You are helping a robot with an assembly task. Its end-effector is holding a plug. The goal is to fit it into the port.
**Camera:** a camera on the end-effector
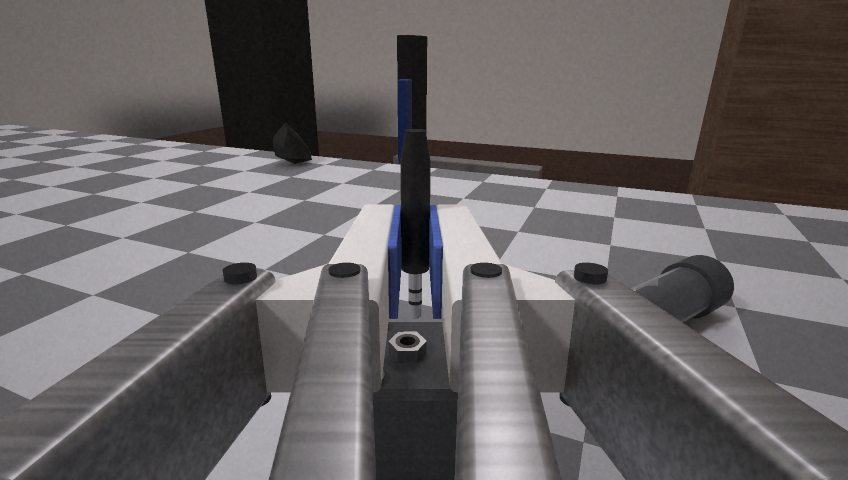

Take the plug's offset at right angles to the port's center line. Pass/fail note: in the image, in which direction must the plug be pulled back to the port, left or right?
Left

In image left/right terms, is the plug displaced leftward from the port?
No

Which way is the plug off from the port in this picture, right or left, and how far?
Right, 2.1 mm
